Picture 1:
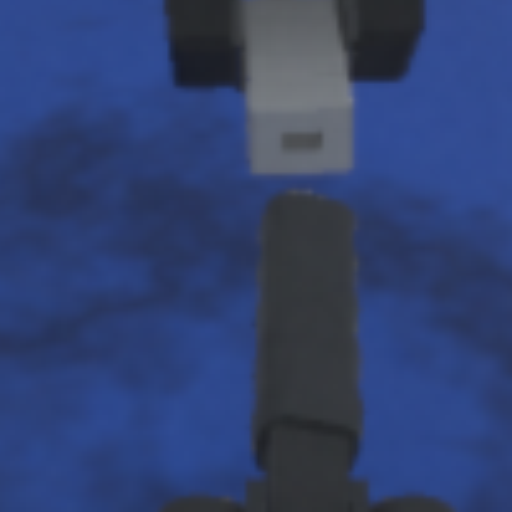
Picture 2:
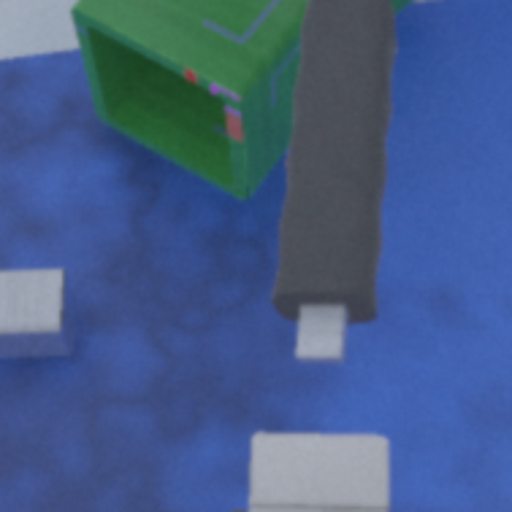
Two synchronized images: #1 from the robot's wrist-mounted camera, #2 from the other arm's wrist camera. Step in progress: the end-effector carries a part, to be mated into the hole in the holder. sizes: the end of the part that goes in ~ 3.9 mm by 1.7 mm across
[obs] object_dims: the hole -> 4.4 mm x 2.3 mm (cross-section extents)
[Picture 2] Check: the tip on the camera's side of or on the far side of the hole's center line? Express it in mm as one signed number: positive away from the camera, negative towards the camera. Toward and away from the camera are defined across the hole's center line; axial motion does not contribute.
1.3

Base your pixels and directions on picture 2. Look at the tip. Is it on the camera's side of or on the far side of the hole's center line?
far side

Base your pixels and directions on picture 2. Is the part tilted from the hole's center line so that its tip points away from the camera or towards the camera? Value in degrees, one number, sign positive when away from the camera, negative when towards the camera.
2.7

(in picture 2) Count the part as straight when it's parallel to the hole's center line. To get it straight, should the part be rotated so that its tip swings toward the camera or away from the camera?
Toward the camera

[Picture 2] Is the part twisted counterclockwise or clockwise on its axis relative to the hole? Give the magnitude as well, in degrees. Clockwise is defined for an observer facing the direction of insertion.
Unclear from this view: probably between 33.0 degrees clockwise and 4.0 degrees clockwise. I'd look again from closer, or from another side.

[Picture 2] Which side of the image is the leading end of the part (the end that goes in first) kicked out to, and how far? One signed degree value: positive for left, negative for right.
4.2°

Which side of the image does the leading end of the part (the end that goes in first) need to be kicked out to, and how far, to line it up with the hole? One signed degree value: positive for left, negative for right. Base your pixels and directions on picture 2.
-4.2°
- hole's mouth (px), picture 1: (301, 141)
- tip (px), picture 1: (307, 199)
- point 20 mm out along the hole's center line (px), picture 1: (316, 260)
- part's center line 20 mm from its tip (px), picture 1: (307, 321)
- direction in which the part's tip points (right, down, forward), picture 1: [0.00, -0.58, 0.81]
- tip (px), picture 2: (320, 360)
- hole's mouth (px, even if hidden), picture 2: (319, 449)
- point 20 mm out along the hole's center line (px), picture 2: (321, 237)
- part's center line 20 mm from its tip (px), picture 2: (338, 160)
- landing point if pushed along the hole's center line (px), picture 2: (319, 454)
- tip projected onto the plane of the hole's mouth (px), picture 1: (301, 151)

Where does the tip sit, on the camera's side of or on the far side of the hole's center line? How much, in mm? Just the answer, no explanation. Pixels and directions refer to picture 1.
1.2 mm to the far side

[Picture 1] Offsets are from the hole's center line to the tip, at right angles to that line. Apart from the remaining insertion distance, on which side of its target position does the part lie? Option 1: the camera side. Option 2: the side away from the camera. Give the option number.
2
